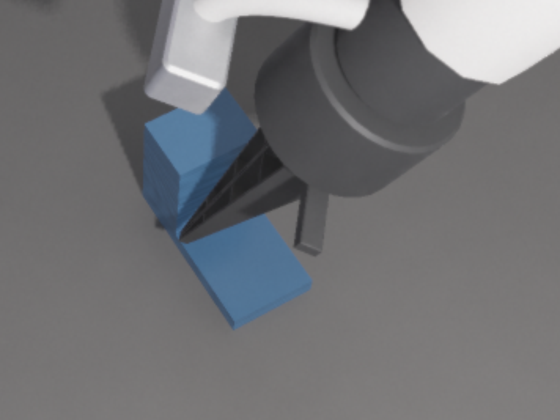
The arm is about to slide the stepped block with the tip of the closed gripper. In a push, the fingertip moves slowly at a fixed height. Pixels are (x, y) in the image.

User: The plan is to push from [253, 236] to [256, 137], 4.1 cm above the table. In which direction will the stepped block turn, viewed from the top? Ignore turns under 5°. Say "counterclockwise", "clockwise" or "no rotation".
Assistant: counterclockwise
